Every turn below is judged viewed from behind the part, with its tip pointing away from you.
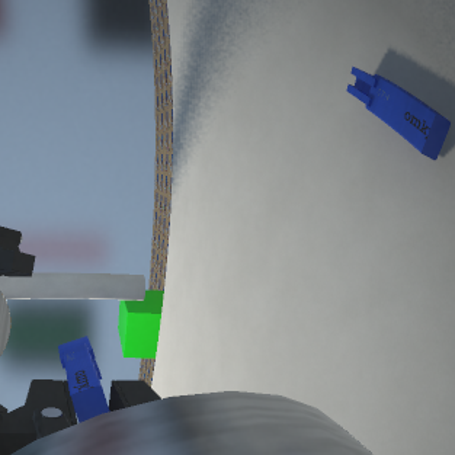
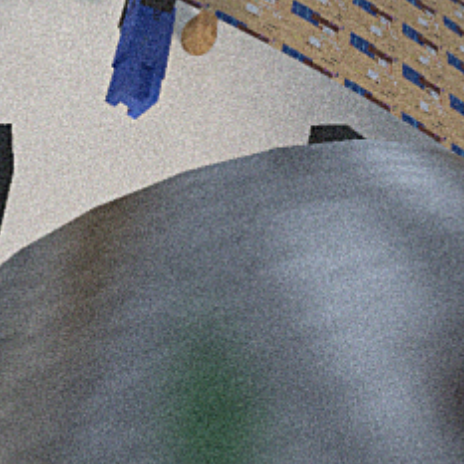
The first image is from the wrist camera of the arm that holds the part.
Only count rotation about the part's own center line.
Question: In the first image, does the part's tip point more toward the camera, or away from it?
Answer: away
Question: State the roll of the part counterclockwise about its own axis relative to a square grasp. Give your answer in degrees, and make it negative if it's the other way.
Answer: 21.1
